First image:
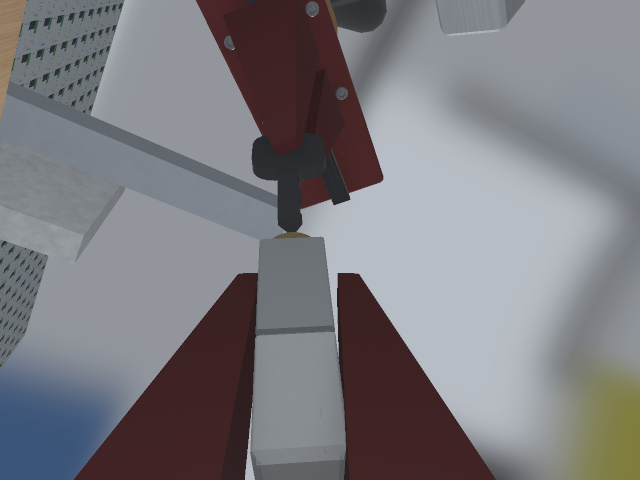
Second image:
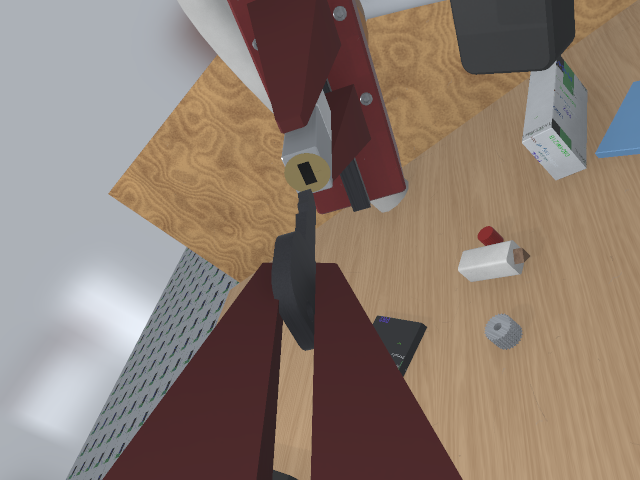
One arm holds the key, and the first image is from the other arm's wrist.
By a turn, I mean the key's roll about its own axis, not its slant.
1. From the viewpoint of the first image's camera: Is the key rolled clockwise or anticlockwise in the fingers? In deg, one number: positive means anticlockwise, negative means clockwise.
-20.0
